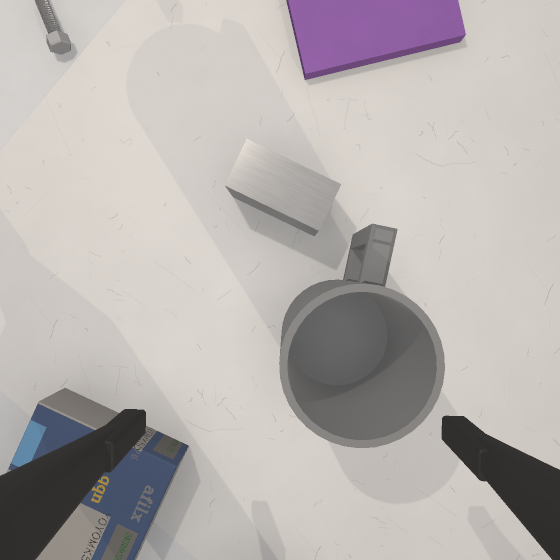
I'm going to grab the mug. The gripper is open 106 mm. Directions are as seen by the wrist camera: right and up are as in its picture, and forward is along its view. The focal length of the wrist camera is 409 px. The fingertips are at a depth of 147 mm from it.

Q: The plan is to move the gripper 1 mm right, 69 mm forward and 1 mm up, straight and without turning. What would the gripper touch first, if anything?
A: The mug
